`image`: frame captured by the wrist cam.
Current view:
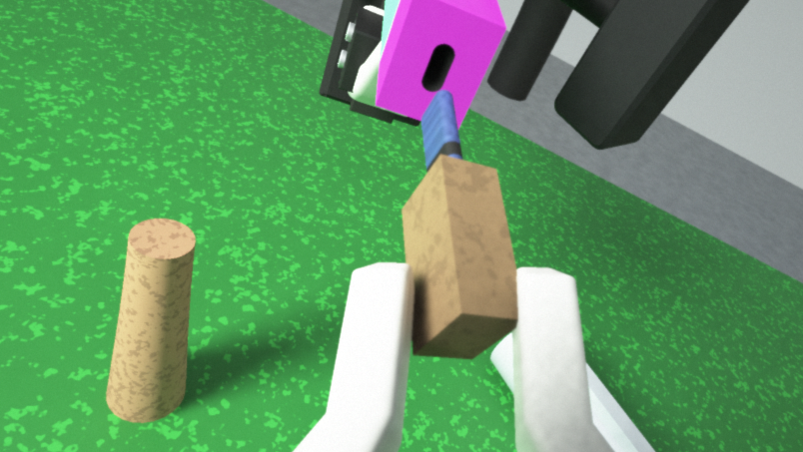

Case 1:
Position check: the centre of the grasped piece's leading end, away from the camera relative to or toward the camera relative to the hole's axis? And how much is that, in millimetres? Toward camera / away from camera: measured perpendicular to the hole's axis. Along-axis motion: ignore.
away, 1.6 mm
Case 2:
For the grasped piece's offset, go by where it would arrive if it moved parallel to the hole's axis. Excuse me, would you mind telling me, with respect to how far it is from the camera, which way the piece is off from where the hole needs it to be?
Too far from the camera
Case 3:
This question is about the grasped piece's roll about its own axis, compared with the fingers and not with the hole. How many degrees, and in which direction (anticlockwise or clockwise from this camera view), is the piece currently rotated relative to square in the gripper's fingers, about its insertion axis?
27.9°, clockwise
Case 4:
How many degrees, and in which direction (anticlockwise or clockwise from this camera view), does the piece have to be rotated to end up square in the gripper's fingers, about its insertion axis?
27.9°, anticlockwise
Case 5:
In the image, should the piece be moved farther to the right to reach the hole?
Yes
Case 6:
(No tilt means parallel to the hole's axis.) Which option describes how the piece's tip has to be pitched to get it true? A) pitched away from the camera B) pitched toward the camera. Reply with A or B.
A
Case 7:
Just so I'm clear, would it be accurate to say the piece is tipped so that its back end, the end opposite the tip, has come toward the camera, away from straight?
No
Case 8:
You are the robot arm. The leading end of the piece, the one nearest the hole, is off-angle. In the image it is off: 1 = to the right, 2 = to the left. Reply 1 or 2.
2
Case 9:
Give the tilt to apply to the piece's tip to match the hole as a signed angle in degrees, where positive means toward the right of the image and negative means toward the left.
+2.3°
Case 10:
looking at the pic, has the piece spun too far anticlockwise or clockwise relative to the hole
clockwise
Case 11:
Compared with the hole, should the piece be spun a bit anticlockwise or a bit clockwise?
anticlockwise
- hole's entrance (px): [438, 68]
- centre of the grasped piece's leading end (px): [436, 107]
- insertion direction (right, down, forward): [-0.07, -0.69, 0.72]
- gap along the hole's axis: 9.6 mm
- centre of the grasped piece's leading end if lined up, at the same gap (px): [440, 97]
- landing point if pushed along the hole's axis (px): [434, 78]
